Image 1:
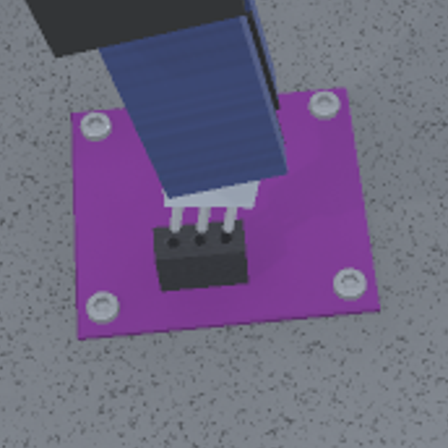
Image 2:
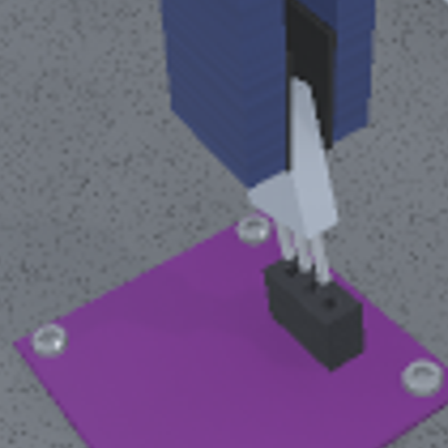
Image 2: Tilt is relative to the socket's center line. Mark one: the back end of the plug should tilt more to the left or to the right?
right
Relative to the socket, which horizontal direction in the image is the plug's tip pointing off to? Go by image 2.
Right
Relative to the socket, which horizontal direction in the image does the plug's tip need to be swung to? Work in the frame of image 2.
Left
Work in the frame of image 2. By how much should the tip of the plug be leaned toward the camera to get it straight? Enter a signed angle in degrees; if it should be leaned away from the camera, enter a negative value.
-9°
